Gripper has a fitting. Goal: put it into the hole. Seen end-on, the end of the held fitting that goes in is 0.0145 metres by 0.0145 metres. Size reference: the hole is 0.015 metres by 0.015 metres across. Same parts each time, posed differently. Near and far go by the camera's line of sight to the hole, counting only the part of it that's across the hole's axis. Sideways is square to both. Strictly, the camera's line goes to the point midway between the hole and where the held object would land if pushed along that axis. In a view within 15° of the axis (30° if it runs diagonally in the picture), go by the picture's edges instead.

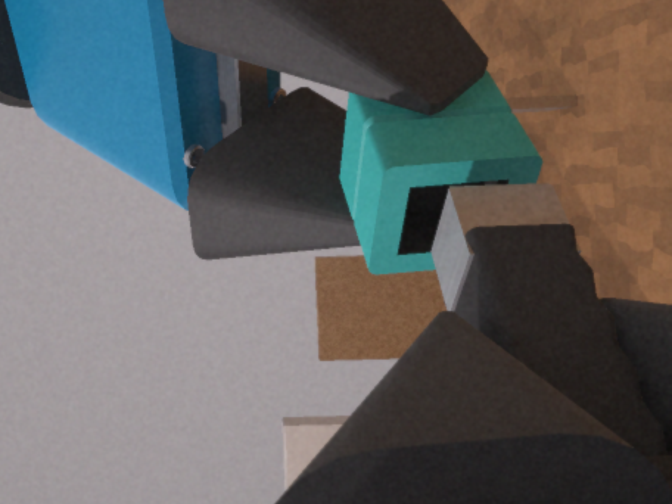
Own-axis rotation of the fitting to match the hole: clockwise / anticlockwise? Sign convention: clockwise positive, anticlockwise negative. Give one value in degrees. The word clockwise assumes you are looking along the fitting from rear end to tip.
0
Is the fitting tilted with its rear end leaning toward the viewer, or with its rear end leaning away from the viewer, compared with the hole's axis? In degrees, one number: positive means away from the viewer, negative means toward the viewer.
+3
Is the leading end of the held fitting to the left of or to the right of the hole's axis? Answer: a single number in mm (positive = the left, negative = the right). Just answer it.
-5.0
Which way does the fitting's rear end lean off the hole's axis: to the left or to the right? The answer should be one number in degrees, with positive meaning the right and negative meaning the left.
-5
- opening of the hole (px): (451, 218)
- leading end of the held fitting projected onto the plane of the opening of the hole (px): (479, 199)
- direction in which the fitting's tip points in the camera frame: [-0.01, -0.72, 0.69]
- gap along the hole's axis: 3.5 mm

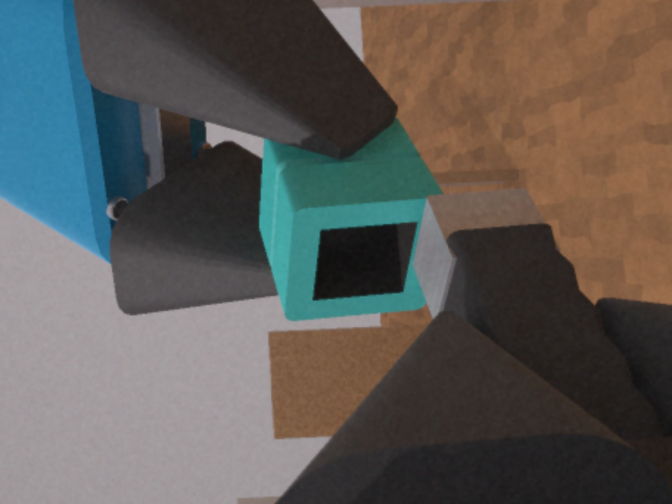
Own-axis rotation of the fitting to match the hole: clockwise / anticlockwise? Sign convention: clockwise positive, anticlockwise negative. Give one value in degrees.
+2
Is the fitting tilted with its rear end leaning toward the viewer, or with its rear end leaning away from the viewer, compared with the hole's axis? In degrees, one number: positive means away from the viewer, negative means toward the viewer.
+3
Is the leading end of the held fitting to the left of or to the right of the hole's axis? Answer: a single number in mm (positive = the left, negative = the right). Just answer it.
-16.2
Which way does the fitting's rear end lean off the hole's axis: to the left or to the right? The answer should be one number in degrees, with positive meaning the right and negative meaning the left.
-5
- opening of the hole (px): (363, 262)
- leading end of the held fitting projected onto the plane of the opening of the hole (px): (463, 220)
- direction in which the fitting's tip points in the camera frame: [-0.06, -0.66, 0.75]
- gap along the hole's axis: 1.1 mm
